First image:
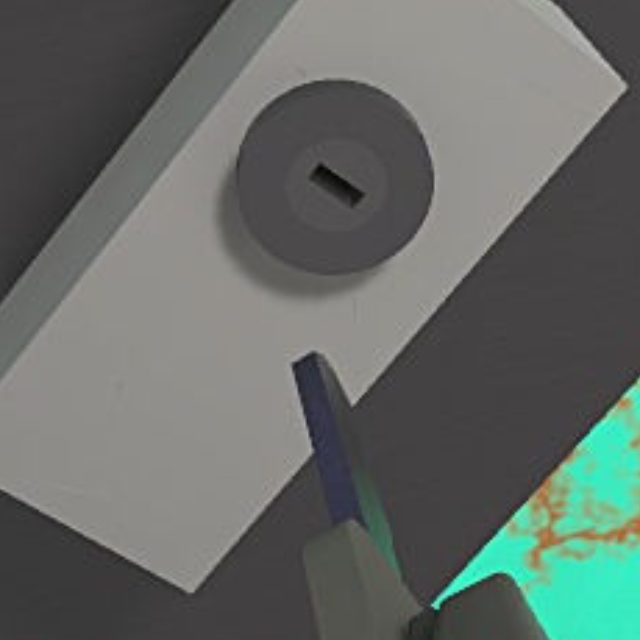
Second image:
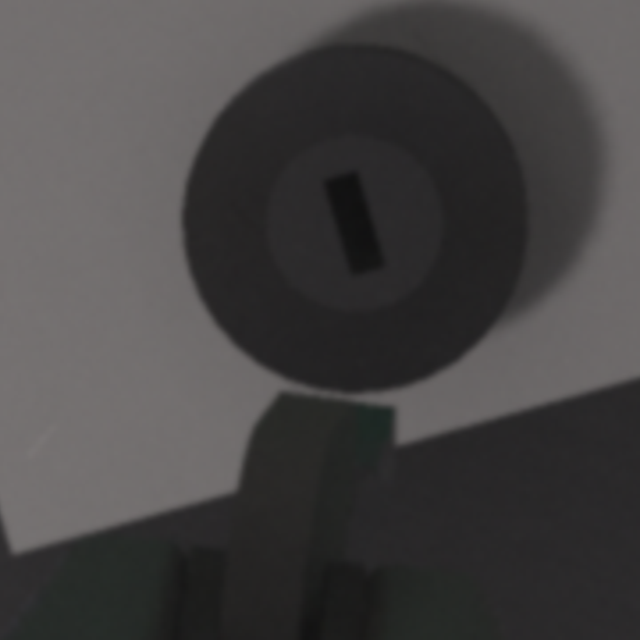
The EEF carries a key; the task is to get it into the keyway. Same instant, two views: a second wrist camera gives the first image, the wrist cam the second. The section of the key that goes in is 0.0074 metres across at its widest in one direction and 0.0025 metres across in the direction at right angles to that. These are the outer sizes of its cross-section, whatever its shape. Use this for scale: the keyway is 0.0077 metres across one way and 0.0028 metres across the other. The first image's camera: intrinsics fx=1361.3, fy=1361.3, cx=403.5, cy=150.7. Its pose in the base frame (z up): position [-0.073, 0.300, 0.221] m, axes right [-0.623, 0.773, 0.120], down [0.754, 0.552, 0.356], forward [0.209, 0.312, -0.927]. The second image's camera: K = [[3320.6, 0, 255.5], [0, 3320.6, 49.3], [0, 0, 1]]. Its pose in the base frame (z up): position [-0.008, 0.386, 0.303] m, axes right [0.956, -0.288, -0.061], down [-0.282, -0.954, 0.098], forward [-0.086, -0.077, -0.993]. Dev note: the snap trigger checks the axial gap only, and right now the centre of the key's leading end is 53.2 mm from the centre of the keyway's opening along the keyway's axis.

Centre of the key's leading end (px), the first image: [317, 370]
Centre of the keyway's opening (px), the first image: [336, 186]
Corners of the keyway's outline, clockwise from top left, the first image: [319, 162], [365, 194], [352, 209], [307, 178]
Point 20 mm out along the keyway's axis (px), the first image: [348, 250]
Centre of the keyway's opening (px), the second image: [354, 223]
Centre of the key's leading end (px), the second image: [374, 453]
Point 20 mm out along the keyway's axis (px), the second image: [345, 266]
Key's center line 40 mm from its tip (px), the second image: [292, 605]
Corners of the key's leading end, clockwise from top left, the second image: [355, 432], [397, 437], [393, 474], [351, 469]
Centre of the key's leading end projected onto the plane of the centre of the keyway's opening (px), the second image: [392, 299]
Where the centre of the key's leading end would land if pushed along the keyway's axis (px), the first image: [293, 165]
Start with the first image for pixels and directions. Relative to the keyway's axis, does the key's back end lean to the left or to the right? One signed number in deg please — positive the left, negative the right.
-5
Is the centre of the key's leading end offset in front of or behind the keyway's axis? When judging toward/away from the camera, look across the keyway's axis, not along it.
In front
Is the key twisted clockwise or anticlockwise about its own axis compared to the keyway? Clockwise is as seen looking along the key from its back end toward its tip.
Clockwise
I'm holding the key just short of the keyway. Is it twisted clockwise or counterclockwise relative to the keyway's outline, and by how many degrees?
Clockwise, 23 degrees.
